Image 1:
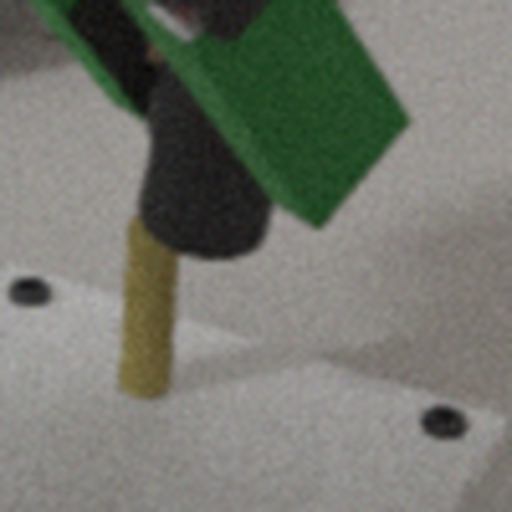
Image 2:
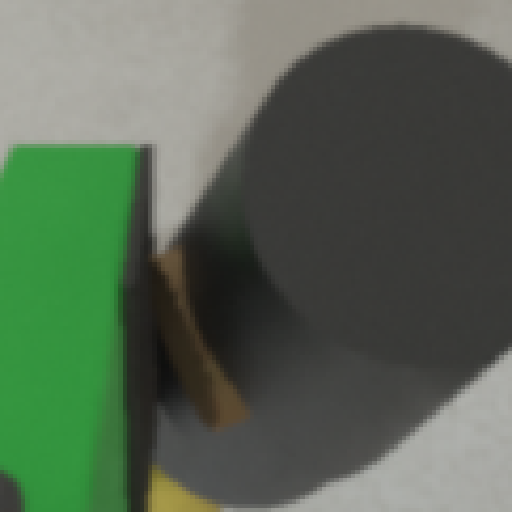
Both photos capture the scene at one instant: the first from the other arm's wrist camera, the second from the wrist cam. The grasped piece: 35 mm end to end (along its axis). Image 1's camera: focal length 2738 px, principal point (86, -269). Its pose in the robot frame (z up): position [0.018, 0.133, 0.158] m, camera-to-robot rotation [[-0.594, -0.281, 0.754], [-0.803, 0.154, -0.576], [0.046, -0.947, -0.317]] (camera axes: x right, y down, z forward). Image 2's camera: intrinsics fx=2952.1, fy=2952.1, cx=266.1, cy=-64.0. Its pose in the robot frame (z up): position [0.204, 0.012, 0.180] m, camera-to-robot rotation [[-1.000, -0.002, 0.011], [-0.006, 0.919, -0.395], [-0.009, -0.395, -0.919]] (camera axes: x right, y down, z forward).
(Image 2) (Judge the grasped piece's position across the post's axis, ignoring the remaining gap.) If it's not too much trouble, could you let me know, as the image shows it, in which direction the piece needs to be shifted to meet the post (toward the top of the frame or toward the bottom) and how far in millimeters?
Toward the bottom of the frame, 2 mm
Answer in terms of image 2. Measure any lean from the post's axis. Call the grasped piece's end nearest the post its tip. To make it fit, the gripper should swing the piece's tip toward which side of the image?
Right
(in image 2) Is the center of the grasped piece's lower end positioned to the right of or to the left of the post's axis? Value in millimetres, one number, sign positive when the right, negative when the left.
5
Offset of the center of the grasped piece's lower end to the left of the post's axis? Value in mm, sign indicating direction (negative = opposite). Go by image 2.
-5
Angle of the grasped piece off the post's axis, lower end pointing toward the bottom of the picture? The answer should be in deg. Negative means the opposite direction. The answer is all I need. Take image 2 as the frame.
-1
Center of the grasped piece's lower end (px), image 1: (202, 218)
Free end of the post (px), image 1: (154, 221)
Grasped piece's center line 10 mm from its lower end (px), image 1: (220, 141)
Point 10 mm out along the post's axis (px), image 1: (159, 134)
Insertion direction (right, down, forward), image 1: [-0.05, 0.95, 0.32]
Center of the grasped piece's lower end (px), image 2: (246, 385)
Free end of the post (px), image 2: (161, 437)
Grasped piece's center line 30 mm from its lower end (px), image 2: (386, 227)
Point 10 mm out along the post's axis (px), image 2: (153, 390)
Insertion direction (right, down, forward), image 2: [0.01, 0.39, 0.92]
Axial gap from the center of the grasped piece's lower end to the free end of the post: 2 mm
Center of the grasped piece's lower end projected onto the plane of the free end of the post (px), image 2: (247, 393)
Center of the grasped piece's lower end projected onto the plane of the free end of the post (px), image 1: (201, 234)
